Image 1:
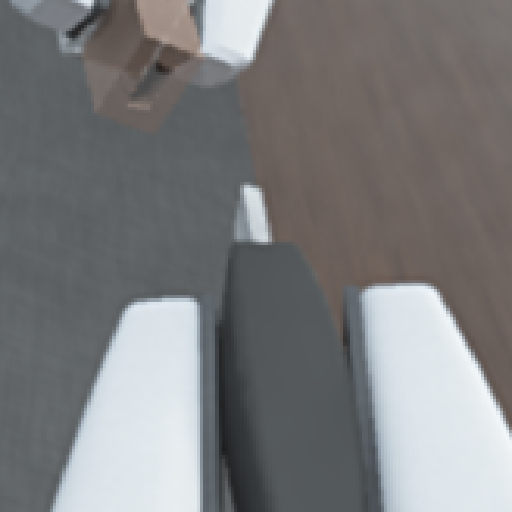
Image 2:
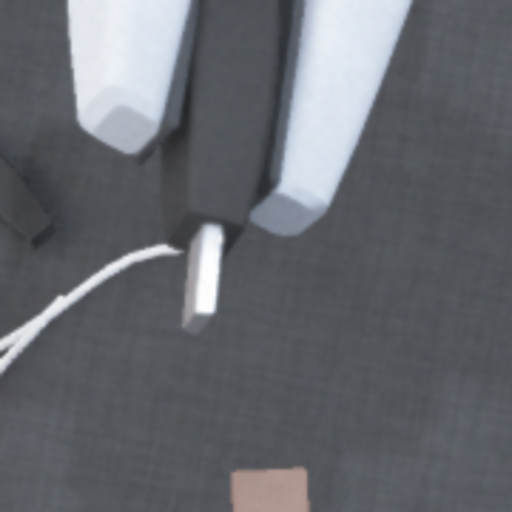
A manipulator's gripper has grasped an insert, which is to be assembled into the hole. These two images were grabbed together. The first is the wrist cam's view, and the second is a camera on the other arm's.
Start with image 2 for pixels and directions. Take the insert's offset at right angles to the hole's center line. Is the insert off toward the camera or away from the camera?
toward the camera

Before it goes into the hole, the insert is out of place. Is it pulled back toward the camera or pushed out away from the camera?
Pulled back

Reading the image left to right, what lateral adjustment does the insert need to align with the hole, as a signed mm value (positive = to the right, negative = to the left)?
+7 mm

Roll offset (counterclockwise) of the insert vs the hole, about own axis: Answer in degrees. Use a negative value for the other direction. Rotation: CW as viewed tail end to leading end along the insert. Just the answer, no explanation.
+24
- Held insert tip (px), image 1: [247, 207]
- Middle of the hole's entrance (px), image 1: [149, 86]
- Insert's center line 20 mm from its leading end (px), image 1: [273, 351]
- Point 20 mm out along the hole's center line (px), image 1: [185, 217]
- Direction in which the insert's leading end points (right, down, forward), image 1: [-0.11, -0.71, 0.70]
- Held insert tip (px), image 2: [197, 322]
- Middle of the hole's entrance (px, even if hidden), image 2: [269, 490]
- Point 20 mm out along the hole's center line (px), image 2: [261, 308]
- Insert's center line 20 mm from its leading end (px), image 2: [213, 151]
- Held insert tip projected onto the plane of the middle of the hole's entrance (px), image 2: [202, 486]
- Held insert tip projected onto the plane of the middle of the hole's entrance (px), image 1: [212, 93]

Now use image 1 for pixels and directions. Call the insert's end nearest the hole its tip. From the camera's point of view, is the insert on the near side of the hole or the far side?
The far side.

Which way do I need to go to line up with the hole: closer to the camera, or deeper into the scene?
Closer to the camera.
